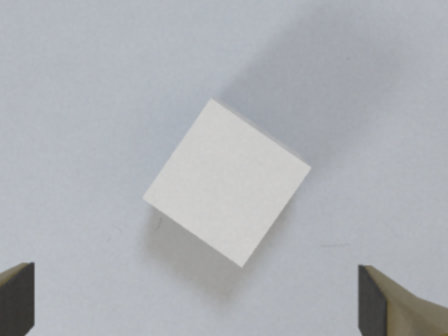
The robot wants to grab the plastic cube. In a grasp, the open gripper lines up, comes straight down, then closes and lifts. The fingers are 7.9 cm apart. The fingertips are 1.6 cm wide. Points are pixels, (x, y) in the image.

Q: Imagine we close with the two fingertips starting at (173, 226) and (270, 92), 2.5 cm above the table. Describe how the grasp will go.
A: It's held firmly, and lifts cleanly.
